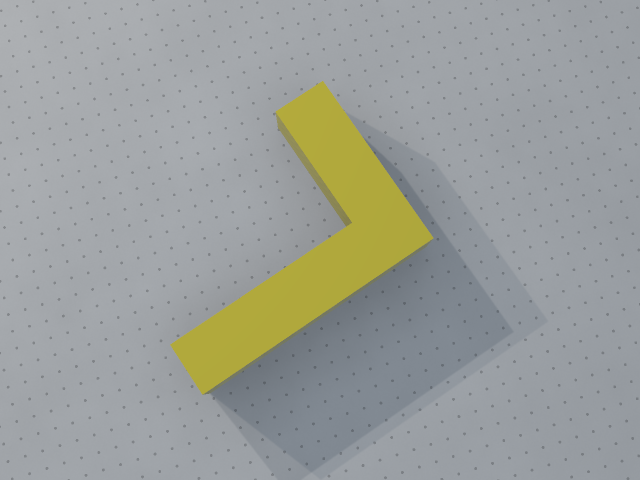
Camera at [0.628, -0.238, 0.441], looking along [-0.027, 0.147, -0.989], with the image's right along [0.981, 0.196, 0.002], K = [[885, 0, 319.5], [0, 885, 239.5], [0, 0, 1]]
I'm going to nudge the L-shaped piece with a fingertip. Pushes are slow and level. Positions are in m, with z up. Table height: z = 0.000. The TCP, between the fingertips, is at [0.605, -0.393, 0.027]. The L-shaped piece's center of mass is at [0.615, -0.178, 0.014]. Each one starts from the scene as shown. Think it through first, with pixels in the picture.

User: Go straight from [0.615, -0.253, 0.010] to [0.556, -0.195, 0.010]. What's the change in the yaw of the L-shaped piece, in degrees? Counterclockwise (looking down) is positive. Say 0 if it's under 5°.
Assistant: Center of mass: [314, 247]
Path: [285, 400] to [191, 258]
Looking along the push, its line passes 0.053 m left of the center of mass.
Pushing on the left turns it clockwise.
Answer: -41

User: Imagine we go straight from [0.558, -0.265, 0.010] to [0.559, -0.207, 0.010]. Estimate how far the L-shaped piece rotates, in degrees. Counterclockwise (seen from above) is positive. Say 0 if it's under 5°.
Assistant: Center of mass: [314, 247]
Path: [163, 401] to [191, 283]
Looking along the push, its line passes 0.055 m left of the center of mass.
Pushing on the left turns it clockwise.
Answer: -13

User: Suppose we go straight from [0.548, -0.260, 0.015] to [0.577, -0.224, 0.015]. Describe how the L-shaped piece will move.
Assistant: Center of mass: [314, 247]
Path: [144, 386] to [219, 323]
Looking along the push, its line passes 0.001 m left of the center of mass.
That leaves almost no lever to turn it.
Answer: It slides along with almost no turn.
